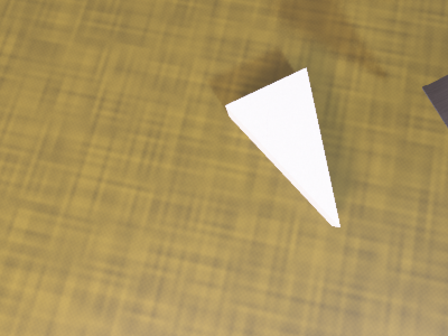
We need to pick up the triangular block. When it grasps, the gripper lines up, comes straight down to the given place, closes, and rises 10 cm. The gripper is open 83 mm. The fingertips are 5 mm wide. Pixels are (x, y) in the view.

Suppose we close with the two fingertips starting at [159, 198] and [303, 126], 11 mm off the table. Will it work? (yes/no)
no
